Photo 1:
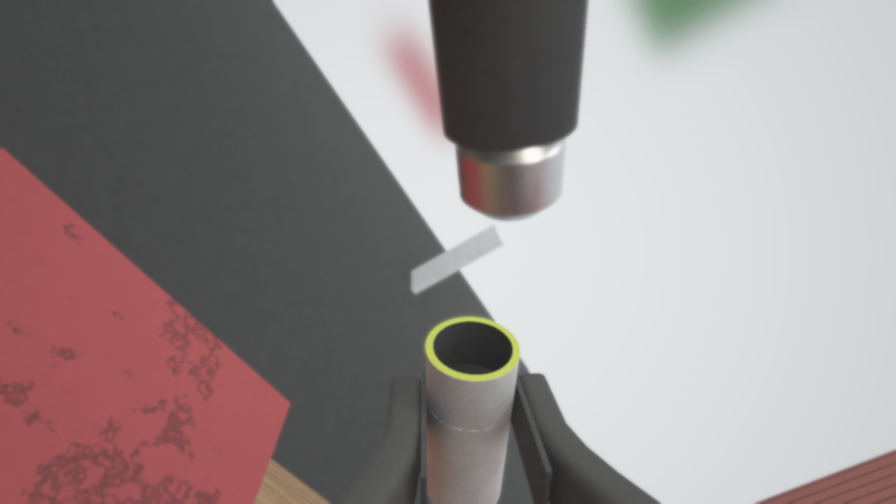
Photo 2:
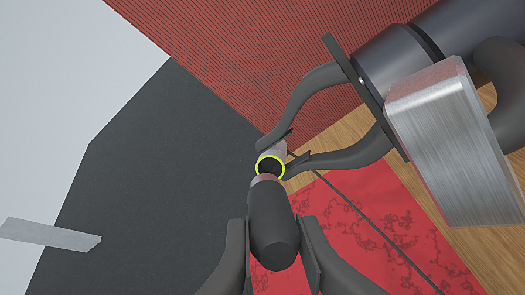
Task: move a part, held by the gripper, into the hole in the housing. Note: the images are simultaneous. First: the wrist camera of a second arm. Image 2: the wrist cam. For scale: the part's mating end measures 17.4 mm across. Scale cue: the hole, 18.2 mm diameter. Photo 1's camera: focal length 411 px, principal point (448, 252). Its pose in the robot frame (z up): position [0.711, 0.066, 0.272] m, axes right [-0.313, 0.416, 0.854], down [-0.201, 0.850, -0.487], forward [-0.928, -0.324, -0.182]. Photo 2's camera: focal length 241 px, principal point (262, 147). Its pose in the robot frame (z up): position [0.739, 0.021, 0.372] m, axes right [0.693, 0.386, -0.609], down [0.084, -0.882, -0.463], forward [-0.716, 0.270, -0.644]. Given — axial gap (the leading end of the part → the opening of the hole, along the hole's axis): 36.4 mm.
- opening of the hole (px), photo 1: (472, 345)
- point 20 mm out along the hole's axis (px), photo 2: (266, 181)
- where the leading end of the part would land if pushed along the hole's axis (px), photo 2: (271, 161)
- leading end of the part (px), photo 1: (510, 202)
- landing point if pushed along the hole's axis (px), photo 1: (493, 359)
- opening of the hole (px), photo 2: (269, 168)
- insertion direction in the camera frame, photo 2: [0.14, -0.32, 0.94]
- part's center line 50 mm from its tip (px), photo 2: (276, 247)

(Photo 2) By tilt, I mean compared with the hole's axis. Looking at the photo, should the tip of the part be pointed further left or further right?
It should be pointed further right.

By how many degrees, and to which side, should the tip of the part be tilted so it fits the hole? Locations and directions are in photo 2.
12° to the right

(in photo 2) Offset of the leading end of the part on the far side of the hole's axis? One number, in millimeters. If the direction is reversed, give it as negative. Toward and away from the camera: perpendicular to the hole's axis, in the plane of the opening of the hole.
-6
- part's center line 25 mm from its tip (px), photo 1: (507, 46)
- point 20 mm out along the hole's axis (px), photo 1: (478, 269)
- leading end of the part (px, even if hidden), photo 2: (265, 184)

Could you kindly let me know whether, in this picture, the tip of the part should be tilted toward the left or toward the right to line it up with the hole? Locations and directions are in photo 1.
The tip should be tilted toward the left.

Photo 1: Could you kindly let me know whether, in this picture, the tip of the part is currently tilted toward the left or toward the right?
The tip is tilted toward the right.

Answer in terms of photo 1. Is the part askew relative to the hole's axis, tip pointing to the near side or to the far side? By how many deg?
far side, 10 deg
